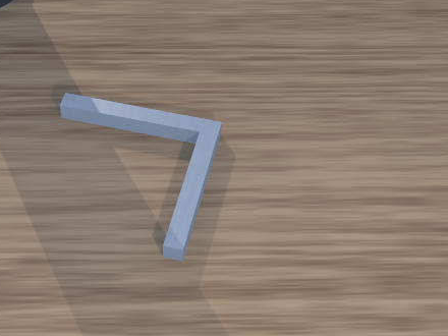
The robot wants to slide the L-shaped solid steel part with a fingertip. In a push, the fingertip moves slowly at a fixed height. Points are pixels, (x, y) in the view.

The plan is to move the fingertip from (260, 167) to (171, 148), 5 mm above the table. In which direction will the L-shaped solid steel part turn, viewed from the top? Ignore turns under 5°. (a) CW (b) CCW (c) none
b
